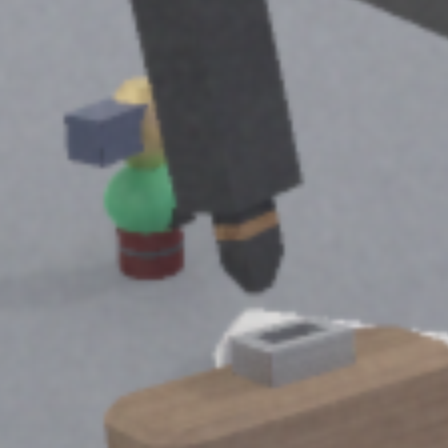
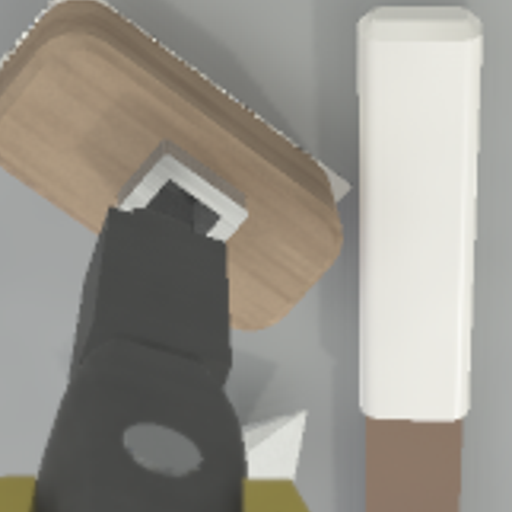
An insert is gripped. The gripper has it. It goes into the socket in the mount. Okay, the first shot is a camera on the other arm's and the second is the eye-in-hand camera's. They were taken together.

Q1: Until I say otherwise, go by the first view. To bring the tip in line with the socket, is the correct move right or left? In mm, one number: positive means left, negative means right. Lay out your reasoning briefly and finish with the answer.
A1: Tip at (259, 290), socket at (290, 332)
Gap along the axis ≈ 7.2 mm
Pushed straight in, it lands at (265, 339)
Its miss has a component of 25.5 px left
Scale that way ≈ 7.09 px/mm
Offset = 25.5 / 7.09 = 3.6 mm
Answer: -3.6

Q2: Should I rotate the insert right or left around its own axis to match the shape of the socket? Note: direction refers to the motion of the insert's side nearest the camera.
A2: left

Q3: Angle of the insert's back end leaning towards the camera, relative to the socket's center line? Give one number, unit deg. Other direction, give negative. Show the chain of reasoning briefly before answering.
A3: If it were straight, the insert would be seen about 76° from end-on
It's seen about 76° from end-on
Its back end leans 76 - 76 = 0°
Answer: 0

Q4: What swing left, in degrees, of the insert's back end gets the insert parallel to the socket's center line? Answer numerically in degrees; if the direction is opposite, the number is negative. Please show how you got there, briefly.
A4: Tip at (259, 290)
30 mm back along its center line: (216, 79)
If it were straight, that would be at (233, 76)
The difference has a component of 17.0 px left
At about 7.53 px/mm, that's 17.0 / 7.53 = 2.3 mm
Its back end leans asin(2.3 / 30) = 4° that way, so its tip points right
Answer: -4

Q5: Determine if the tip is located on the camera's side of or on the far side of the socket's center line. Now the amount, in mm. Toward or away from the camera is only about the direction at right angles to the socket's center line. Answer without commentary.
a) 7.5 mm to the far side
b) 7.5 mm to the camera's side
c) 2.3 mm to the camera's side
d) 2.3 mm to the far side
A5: c

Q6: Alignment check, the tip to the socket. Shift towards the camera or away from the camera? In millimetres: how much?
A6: 2.3 mm away

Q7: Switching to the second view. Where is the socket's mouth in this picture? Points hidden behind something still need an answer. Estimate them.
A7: (182, 213)

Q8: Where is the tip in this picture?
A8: (157, 220)

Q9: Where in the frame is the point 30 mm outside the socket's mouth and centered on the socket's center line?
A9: (188, 325)

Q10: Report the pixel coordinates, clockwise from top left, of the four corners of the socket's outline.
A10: (169, 178), (222, 216), (195, 248), (141, 210)

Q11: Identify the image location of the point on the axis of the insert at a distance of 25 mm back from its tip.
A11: (152, 302)

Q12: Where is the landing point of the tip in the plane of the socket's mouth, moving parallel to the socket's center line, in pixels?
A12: (156, 196)

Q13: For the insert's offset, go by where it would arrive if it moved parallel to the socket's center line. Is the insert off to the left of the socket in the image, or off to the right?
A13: It's off to the left.

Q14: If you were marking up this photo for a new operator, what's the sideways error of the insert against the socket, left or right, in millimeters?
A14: Left, 3.3 mm
